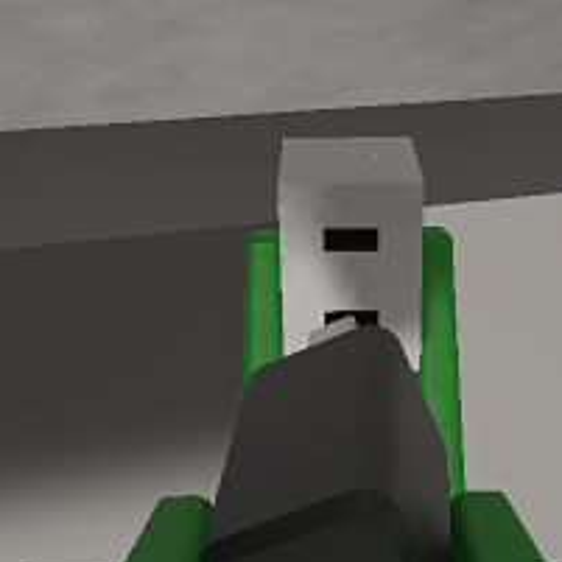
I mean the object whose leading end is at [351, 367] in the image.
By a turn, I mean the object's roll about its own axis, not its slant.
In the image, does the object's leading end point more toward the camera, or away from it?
Away
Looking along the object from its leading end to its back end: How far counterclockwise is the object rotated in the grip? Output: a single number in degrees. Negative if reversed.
-23
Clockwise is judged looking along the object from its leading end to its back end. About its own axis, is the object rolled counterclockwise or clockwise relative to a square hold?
Clockwise
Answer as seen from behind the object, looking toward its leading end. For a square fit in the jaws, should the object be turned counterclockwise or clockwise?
Clockwise
